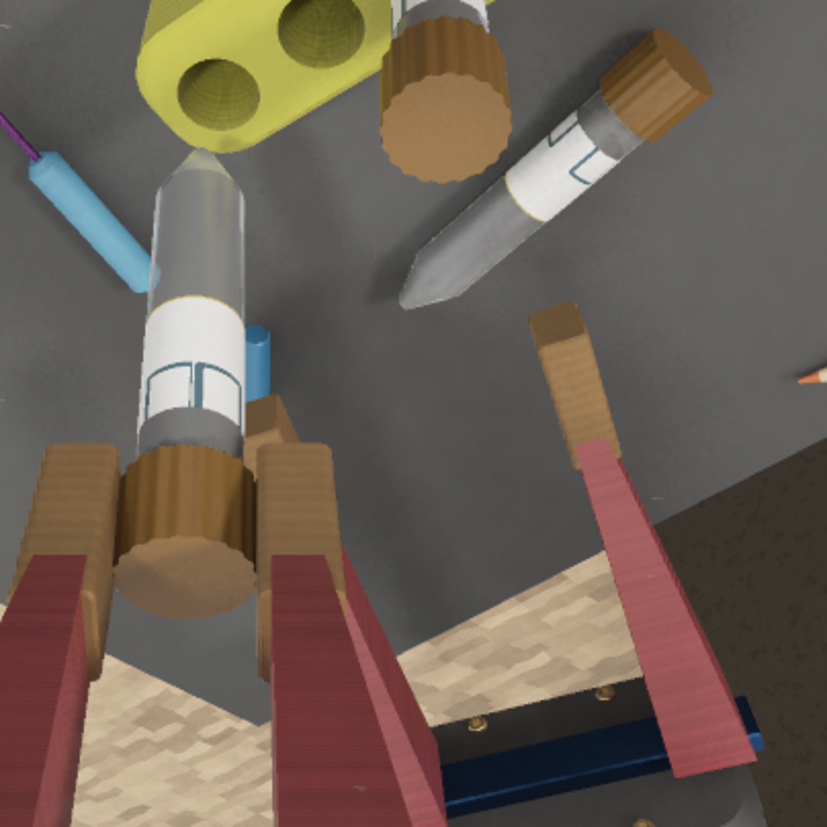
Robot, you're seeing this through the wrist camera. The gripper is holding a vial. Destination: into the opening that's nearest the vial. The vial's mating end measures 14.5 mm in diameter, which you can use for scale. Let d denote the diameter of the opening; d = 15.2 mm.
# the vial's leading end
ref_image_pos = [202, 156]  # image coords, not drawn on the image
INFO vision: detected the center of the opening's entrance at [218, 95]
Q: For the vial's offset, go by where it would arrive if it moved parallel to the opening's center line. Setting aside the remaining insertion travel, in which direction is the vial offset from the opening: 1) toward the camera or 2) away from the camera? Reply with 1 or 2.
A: 1
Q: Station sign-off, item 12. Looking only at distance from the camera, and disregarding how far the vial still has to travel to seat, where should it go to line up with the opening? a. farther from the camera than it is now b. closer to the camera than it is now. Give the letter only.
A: a
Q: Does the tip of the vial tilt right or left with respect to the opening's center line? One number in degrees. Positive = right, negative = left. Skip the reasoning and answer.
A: -4
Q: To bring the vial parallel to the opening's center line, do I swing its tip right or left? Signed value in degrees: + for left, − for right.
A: -4
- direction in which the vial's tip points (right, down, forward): [0.00, -0.75, 0.66]
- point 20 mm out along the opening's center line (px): [208, 161]
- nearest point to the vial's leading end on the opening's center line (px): [208, 164]
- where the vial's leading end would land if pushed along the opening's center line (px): [212, 87]
